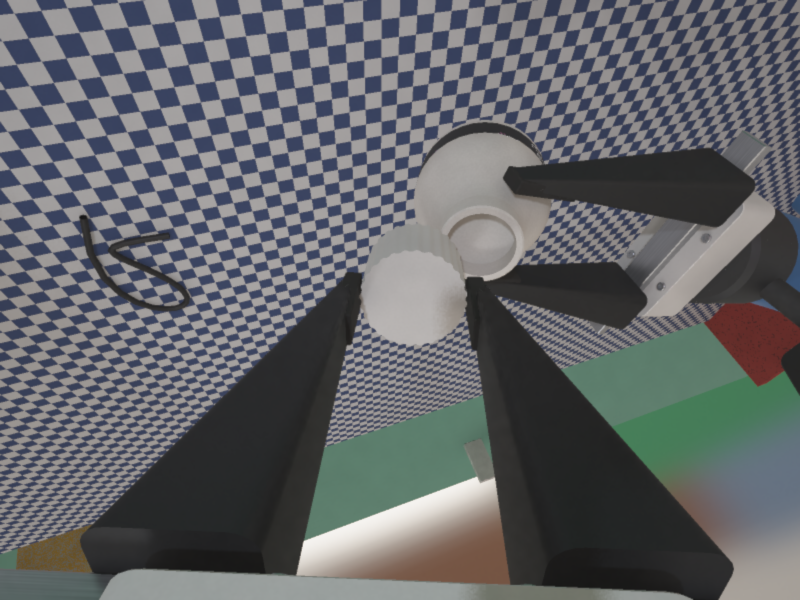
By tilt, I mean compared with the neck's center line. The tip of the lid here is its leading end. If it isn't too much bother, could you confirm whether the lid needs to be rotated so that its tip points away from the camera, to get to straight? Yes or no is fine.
No

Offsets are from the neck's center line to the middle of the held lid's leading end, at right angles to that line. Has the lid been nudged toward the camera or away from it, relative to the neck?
Away from it

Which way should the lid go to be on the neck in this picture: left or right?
right

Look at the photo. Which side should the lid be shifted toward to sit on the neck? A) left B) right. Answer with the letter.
B

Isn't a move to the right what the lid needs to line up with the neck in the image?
Yes

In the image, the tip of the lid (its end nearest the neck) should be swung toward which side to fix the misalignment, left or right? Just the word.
right

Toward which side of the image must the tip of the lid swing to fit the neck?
Right

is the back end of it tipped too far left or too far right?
right
